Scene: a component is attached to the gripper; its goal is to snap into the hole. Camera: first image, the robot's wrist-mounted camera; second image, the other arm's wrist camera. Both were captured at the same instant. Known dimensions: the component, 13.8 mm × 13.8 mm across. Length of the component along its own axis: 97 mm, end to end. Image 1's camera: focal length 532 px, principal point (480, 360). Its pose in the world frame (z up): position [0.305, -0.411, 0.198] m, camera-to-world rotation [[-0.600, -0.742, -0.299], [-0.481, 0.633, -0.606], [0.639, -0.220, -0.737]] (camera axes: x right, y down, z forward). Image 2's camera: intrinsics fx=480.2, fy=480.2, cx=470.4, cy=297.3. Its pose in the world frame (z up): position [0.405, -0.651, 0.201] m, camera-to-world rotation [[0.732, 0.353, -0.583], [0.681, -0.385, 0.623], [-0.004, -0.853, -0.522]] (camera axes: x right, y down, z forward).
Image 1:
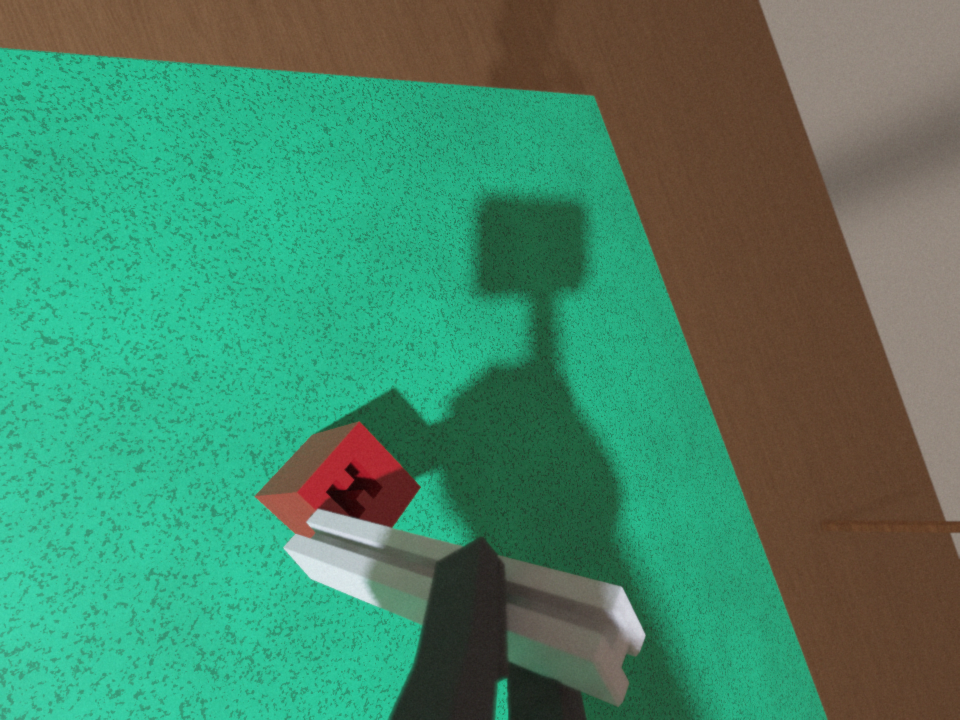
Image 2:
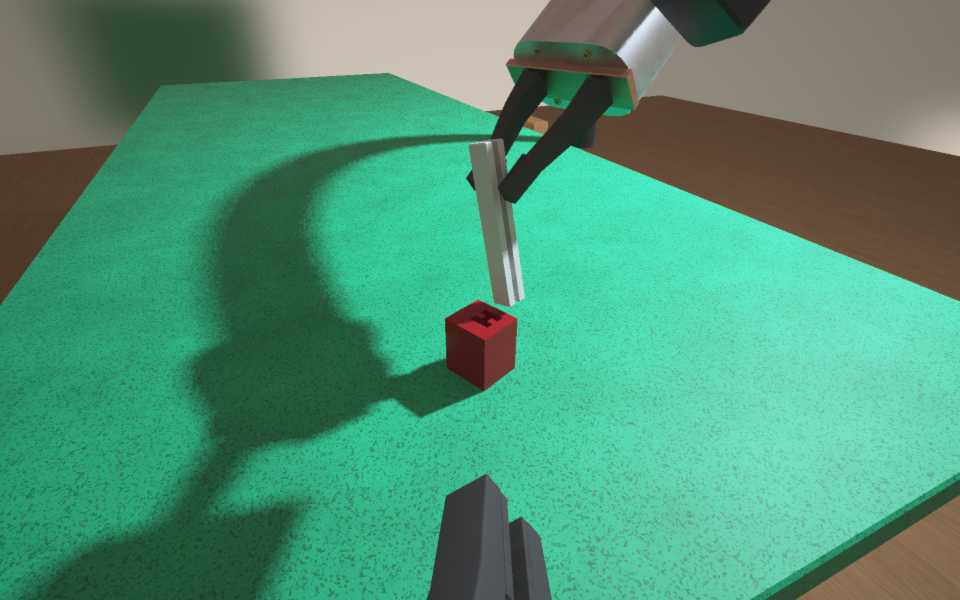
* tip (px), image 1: (312, 543)
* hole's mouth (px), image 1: (355, 489)
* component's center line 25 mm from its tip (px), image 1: (365, 560)
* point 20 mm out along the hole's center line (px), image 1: (387, 486)
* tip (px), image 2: (509, 301)
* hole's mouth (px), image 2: (486, 318)
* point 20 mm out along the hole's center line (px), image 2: (486, 289)
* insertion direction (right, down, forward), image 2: [0.00, 0.85, 0.52]
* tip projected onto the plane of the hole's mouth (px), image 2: (509, 305)
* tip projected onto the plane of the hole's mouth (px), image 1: (309, 542)
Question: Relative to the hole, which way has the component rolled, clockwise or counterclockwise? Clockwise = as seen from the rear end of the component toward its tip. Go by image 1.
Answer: clockwise
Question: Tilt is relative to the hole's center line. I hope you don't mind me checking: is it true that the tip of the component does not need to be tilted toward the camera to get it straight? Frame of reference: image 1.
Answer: Yes
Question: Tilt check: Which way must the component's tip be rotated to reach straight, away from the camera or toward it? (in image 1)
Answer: The tip must be rotated 10.0° away from the camera.
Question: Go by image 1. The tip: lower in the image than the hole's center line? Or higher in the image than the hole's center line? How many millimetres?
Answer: 15.5 mm lower
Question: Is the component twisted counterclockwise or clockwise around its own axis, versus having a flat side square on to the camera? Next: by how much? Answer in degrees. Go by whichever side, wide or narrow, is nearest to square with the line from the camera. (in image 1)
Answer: 24.1° clockwise
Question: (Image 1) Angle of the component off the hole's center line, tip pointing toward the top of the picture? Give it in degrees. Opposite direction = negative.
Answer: 8.6
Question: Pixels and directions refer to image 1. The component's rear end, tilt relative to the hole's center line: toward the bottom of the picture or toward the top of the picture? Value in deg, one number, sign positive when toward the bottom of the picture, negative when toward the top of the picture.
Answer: 8.6
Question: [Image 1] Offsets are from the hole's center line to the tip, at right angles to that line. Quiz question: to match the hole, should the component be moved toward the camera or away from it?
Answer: Away from it
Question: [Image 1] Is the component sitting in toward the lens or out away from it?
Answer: in
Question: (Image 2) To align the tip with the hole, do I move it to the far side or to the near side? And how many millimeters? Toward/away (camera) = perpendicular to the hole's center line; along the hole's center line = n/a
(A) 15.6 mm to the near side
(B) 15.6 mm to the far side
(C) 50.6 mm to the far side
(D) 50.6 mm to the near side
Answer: A
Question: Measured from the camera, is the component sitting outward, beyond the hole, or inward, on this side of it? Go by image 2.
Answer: Outward
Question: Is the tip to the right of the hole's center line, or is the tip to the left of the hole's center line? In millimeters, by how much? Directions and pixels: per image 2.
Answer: 13.9 mm right
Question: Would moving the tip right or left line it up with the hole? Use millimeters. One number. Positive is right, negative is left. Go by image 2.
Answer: -13.9
